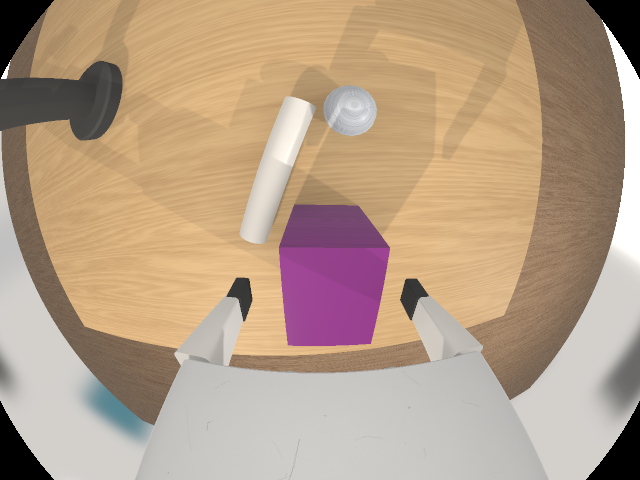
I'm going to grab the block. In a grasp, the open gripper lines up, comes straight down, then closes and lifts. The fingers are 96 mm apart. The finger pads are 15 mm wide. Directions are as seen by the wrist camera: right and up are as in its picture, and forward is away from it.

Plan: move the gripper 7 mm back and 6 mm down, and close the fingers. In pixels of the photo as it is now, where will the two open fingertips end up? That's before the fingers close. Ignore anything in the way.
[248, 301] and [405, 301]

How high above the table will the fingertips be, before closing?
76 mm

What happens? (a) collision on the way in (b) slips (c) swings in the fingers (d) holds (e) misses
d

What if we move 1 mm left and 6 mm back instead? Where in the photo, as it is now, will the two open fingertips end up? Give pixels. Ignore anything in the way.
[246, 291] and [404, 292]

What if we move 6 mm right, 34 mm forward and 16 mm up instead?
[272, 259] and [395, 260]

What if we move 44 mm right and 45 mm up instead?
[321, 215] and [458, 221]

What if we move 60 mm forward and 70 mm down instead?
[274, 346] and [374, 345]

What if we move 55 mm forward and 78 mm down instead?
[274, 355] and [375, 354]

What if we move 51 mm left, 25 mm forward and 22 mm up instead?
[199, 251] and [322, 254]

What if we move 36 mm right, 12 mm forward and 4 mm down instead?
[310, 293] and [440, 289]

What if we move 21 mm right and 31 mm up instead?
[282, 239] and [431, 241]
